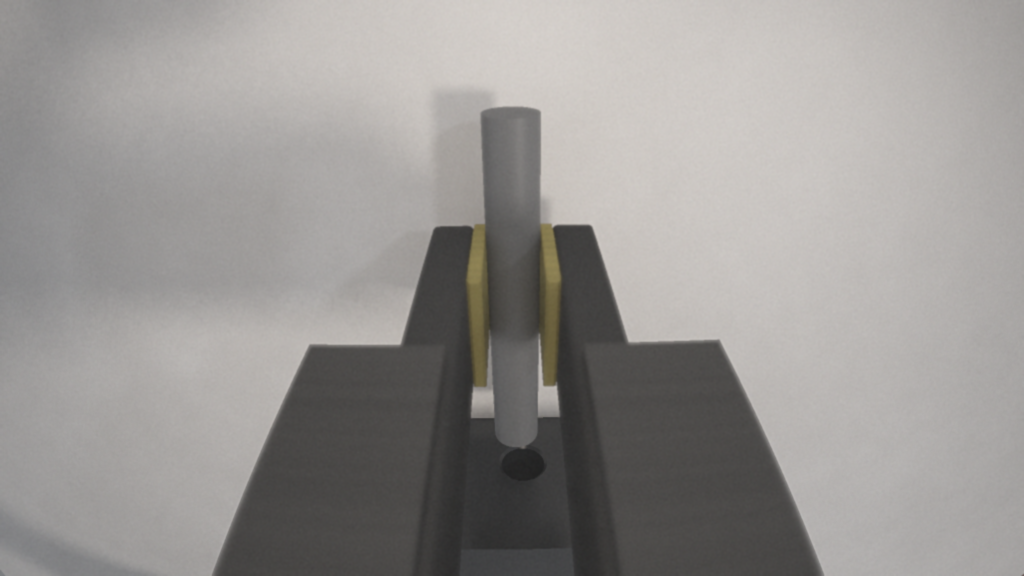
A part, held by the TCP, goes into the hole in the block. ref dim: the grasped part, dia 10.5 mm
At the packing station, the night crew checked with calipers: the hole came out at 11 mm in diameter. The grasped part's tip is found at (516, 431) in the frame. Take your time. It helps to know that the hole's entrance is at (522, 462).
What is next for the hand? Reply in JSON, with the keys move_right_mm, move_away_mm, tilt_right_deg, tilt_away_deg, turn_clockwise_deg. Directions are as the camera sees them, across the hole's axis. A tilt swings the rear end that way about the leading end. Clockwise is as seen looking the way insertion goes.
{"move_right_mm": 1.6, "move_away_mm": -3.1, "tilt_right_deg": 0, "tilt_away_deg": 0, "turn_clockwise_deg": 0}
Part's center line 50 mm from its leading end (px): (513, 252)
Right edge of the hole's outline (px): (544, 462)
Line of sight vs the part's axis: 43°
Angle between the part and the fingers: 90°
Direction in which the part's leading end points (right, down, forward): [0.02, 0.85, 0.53]
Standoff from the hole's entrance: 8 mm
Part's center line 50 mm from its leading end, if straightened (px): (513, 252)
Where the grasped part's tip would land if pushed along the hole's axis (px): (516, 453)
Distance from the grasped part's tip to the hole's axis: 4 mm
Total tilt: 0°
